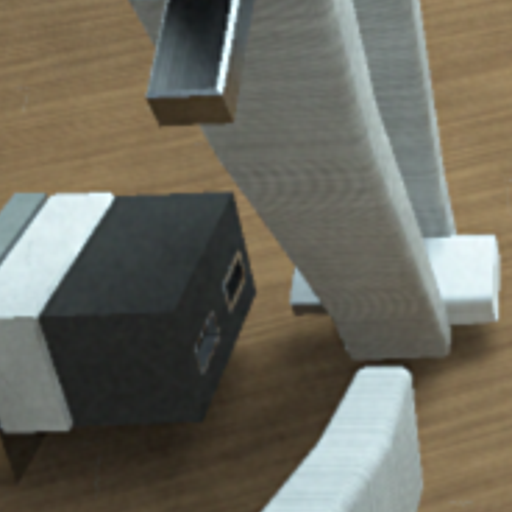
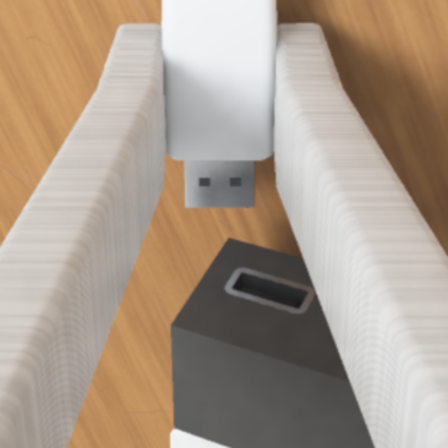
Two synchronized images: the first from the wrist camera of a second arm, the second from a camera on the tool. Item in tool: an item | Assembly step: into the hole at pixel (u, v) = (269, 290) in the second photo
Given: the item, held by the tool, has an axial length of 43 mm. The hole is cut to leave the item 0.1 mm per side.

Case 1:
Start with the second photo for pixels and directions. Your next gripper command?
Turn the item 24° clockwise, as seen from its back end. Shift the item 9 mm right and 14 mm towards the camera. Then guide it straight in.
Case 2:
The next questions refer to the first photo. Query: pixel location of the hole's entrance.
(234, 281)
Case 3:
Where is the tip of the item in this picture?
(294, 287)
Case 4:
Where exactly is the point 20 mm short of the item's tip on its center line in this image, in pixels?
(388, 283)
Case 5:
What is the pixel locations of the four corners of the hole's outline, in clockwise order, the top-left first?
(239, 255), (243, 275), (230, 306), (225, 286)
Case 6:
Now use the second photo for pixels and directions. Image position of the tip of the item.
(219, 200)
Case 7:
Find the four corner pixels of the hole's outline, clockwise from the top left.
(241, 271), (309, 291), (299, 309), (230, 289)
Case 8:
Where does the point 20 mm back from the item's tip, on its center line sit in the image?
(219, 104)
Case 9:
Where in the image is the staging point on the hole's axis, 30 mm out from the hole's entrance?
(273, 144)
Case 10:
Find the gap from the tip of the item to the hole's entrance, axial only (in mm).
8
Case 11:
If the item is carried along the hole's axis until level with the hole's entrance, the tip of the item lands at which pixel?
(220, 235)
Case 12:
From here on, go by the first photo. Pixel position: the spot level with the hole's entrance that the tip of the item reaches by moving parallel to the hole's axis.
(258, 288)
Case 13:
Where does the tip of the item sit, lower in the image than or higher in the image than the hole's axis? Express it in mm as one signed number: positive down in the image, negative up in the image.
2
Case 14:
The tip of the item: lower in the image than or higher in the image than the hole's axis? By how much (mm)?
2 mm lower
